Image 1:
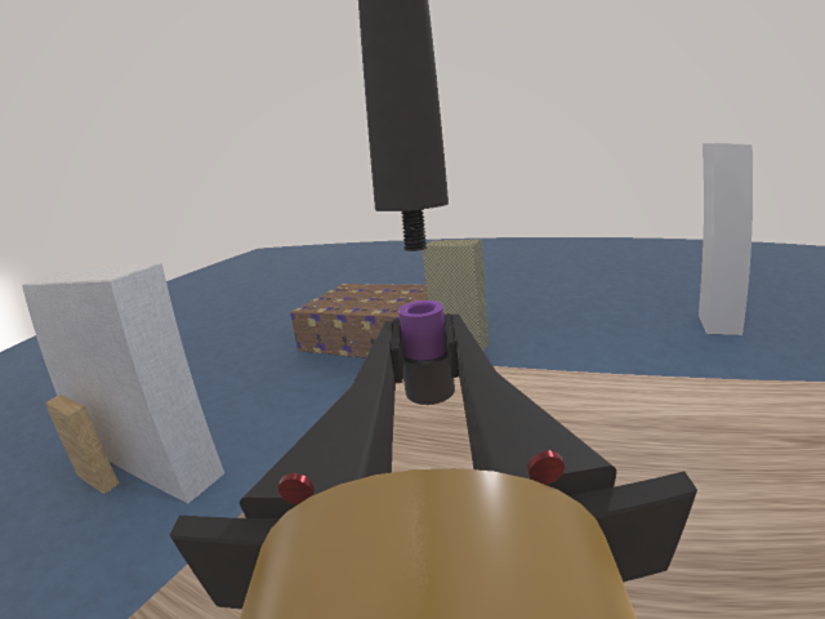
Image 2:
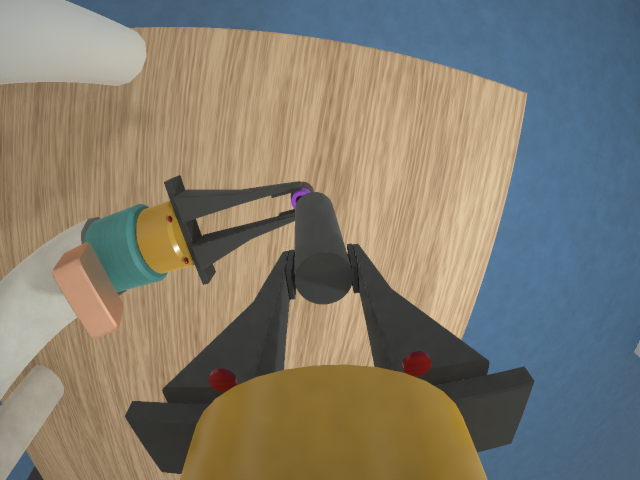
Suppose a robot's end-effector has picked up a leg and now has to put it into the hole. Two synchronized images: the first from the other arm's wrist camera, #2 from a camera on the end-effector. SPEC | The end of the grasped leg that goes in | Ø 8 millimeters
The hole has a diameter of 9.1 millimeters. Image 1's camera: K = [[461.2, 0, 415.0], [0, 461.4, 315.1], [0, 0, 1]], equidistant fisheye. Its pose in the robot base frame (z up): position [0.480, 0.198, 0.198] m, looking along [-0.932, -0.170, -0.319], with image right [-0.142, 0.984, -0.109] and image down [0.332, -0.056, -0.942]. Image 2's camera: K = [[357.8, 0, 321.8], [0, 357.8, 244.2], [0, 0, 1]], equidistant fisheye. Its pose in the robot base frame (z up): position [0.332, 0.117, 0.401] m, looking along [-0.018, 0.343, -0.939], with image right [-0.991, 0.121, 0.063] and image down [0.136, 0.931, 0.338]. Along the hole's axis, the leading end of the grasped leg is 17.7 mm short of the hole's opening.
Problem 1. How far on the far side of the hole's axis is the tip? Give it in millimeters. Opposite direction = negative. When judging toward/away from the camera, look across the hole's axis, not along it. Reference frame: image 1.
+8.9
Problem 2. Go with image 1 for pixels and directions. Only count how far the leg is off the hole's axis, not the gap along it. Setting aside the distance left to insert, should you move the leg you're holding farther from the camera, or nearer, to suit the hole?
Nearer
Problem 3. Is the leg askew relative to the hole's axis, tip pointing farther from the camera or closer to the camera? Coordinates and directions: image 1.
closer
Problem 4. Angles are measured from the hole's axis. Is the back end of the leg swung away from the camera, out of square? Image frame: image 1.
Yes
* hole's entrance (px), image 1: (420, 308)
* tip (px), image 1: (415, 249)
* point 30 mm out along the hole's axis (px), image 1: (410, 217)
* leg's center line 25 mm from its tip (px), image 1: (409, 174)
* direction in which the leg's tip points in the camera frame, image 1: [0.09, 0.94, 0.33]
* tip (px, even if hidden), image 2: (313, 204)
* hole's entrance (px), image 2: (301, 201)
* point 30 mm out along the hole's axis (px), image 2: (299, 212)
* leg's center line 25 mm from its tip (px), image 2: (314, 215)
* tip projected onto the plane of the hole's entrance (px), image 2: (313, 198)
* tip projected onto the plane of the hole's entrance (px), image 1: (421, 298)
